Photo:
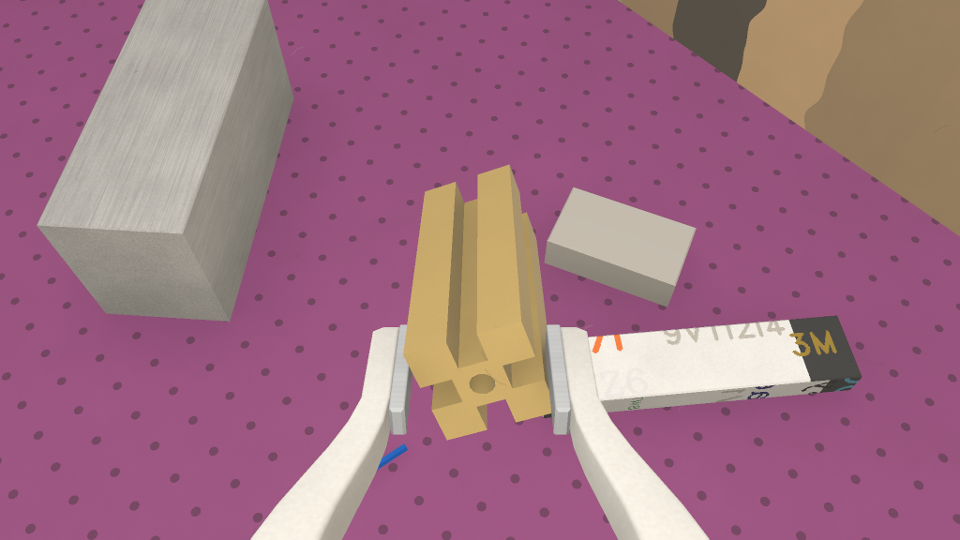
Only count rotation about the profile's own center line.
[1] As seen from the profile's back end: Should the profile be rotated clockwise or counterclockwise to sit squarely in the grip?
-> clockwise

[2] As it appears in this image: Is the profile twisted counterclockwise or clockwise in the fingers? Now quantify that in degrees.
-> 19 degrees counterclockwise

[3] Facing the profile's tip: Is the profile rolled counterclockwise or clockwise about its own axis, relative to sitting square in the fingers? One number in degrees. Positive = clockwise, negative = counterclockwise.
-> 19
